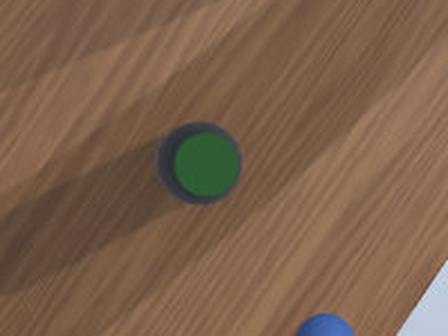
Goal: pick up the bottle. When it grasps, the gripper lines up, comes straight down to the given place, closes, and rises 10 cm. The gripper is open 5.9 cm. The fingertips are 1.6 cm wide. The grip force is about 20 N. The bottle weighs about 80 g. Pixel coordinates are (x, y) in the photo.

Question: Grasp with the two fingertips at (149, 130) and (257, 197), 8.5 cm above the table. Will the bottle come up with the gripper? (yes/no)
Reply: yes
